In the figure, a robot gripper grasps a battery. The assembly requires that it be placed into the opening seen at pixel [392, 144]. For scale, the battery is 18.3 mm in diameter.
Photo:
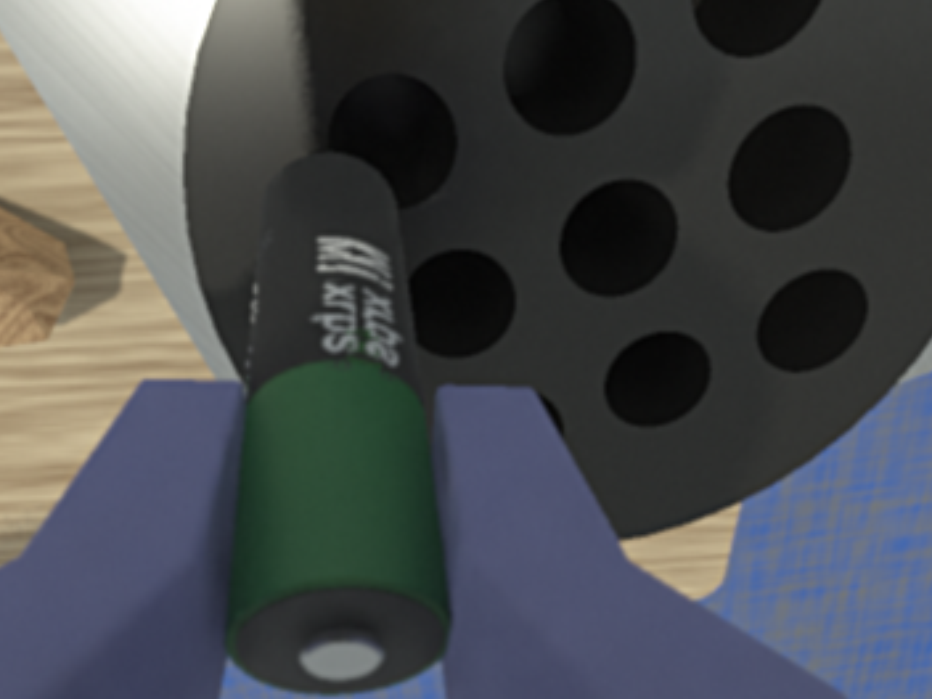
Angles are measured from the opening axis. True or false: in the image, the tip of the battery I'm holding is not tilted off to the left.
False
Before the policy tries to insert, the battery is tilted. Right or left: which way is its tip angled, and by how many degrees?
Left, 2 degrees
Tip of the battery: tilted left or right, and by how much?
Left by 2°
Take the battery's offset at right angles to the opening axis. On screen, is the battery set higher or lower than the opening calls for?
lower
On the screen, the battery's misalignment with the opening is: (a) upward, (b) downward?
(b) downward
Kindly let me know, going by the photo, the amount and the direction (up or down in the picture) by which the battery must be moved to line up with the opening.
Up, 6.4 mm
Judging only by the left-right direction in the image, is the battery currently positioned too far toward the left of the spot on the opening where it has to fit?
Yes
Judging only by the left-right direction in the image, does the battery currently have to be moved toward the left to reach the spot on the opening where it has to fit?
No
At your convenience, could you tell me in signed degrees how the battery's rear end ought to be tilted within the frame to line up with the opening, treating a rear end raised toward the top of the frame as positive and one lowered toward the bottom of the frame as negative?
+15°
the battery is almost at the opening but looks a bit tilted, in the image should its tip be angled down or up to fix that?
its tip should be angled down.
